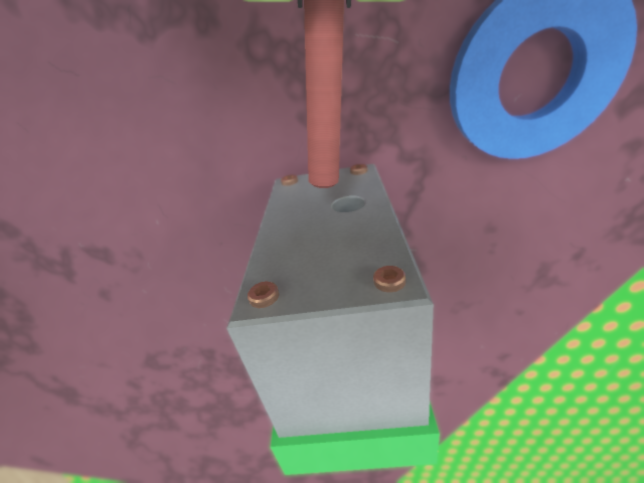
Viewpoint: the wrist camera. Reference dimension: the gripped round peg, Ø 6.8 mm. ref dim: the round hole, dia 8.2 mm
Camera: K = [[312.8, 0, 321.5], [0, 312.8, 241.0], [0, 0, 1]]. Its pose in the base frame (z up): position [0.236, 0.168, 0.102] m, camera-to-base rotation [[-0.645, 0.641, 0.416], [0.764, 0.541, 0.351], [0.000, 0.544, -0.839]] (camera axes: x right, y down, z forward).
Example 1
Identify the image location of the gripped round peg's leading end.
(323, 183)
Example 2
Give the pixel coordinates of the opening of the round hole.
(348, 203)
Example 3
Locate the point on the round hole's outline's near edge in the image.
(350, 211)
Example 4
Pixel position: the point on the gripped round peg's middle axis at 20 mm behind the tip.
(323, 84)
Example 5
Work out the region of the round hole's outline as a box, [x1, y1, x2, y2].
[332, 196, 364, 211]
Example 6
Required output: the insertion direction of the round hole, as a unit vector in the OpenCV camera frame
[0.16, 0.83, 0.54]
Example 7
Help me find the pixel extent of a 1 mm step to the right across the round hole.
4.1
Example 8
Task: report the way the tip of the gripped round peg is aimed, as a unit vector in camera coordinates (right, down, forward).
[0.00, 0.84, 0.54]
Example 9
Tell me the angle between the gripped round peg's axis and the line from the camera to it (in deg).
68
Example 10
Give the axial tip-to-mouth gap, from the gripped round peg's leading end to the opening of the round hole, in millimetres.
7.9
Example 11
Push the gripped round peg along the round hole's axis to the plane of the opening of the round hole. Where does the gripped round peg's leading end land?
(328, 214)
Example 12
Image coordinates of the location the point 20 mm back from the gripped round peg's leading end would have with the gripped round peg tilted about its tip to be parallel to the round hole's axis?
(306, 86)
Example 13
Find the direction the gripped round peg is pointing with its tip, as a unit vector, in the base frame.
[0.76, 0.65, 0.00]
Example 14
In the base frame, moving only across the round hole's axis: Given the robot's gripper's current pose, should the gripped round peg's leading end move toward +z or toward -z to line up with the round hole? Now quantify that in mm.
4.0 mm -z
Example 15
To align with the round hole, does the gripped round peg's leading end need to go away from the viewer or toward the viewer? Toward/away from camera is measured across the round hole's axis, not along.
away
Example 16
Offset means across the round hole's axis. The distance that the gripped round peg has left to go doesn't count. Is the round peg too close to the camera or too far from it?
Too close
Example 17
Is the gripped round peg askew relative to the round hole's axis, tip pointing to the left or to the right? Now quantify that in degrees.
9 degrees left
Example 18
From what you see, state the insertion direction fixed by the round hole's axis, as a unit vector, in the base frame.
[0.65, 0.76, 0.00]
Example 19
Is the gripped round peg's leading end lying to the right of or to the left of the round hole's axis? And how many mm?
5.1 mm left
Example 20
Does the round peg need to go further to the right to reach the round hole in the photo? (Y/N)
Y
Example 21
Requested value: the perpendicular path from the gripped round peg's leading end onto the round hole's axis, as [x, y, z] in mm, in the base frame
[-3.8, 3.2, -4.0]
